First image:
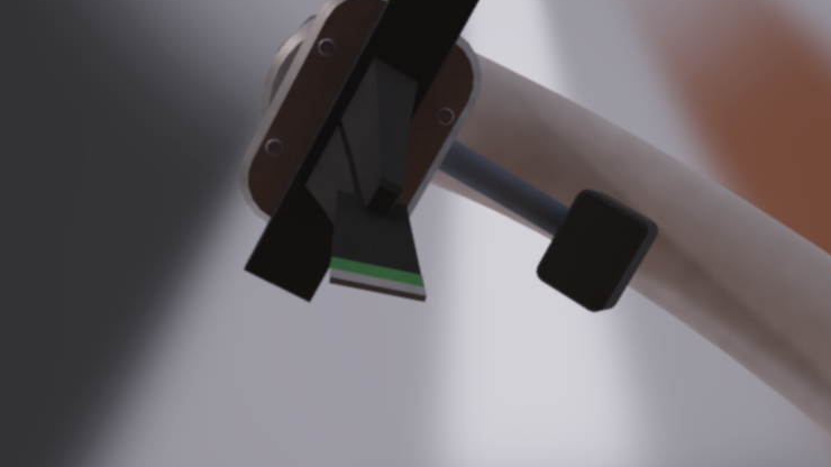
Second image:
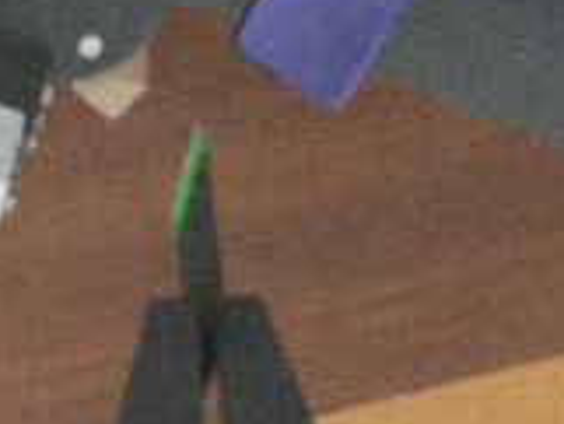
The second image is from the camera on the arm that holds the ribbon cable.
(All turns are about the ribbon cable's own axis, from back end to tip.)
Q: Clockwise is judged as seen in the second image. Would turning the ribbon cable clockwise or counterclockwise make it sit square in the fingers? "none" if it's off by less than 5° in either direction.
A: counterclockwise
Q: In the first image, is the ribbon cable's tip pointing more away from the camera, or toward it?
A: toward
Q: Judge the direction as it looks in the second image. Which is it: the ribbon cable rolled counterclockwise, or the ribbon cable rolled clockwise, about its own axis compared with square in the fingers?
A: clockwise
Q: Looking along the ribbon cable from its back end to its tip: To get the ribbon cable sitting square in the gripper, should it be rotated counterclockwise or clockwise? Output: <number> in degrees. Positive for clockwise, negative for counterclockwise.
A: -17
